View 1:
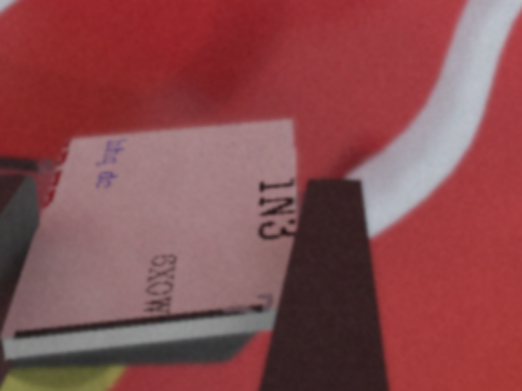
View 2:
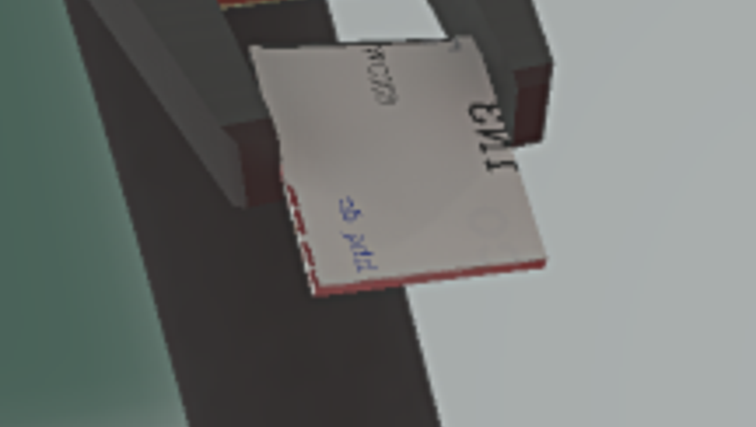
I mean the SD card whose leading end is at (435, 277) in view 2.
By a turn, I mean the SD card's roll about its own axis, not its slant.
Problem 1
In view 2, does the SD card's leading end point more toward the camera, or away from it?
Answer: toward
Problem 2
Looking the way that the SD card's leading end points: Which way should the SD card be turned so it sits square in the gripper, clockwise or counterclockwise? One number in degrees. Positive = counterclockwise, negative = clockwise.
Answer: -2.1
